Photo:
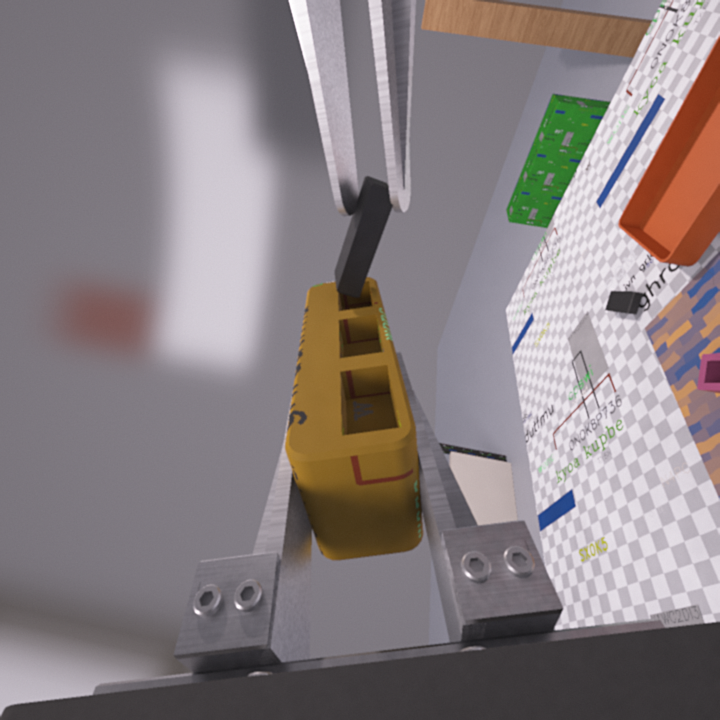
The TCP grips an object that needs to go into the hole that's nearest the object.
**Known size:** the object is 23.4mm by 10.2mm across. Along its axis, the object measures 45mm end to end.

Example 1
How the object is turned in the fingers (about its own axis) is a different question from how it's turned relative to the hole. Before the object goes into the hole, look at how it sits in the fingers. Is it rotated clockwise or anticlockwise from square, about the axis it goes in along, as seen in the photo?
It's rotated anticlockwise from square.
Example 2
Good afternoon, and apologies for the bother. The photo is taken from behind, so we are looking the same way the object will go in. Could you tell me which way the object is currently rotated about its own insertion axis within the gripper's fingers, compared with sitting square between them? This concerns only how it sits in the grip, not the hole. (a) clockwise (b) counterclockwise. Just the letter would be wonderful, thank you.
b
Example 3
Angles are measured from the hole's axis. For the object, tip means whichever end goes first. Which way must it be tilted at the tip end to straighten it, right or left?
right
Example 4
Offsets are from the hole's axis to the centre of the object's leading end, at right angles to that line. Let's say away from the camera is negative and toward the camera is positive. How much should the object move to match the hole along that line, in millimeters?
+5 mm
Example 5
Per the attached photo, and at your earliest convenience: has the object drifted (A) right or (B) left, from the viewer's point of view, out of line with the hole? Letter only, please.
B
